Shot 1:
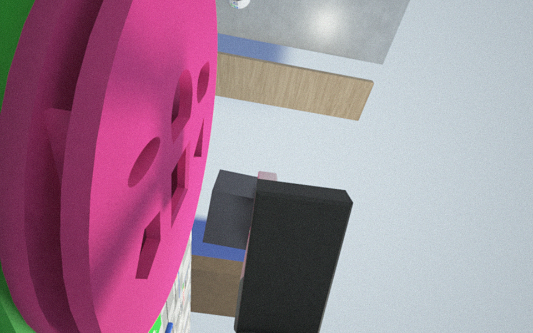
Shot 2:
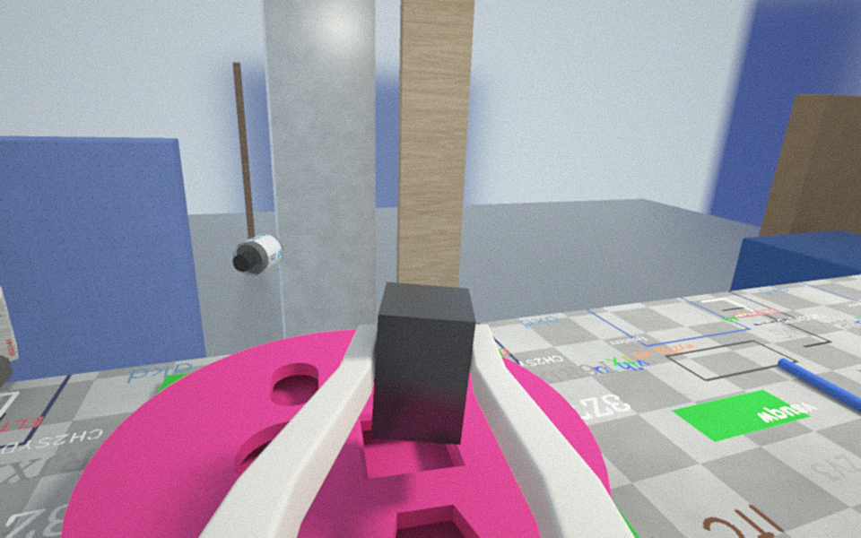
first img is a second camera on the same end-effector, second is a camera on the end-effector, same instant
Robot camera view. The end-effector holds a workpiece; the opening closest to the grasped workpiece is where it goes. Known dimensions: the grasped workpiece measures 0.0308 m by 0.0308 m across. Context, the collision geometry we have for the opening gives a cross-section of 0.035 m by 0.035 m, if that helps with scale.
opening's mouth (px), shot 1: [181, 182]
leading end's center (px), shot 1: [211, 203]
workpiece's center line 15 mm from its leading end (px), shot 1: [237, 208]
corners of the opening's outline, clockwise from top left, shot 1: [189, 143], [187, 188], [172, 224], [172, 174]
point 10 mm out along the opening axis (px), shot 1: [197, 185]
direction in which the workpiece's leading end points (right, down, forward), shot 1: [-0.97, -0.20, -0.10]
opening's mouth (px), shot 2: [406, 438]
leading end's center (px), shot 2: [416, 414]
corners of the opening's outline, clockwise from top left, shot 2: [360, 417], [437, 409], [459, 462], [368, 474]
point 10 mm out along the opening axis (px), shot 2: [407, 418]
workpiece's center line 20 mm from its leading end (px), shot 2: [421, 367]
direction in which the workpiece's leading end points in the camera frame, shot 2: [-0.09, 0.95, 0.30]
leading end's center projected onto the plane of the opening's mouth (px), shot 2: [415, 460]
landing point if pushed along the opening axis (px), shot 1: [174, 197]

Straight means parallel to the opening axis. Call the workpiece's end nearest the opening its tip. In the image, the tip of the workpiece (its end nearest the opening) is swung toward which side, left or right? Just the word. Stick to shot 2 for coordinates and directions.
left

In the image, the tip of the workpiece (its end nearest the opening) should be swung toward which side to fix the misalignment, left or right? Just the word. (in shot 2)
right

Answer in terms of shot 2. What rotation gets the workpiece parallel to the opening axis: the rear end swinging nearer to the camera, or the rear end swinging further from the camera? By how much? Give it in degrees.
1° nearer

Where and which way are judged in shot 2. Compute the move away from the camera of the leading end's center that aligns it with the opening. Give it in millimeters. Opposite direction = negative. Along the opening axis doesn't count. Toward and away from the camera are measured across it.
+12.9

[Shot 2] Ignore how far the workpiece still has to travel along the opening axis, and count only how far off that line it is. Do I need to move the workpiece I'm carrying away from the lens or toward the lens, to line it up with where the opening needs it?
I need to move it away from the lens.

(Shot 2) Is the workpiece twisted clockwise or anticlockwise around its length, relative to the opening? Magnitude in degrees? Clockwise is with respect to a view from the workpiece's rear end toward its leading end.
13° clockwise

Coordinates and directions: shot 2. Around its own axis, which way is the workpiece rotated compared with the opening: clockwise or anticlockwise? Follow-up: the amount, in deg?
13° clockwise
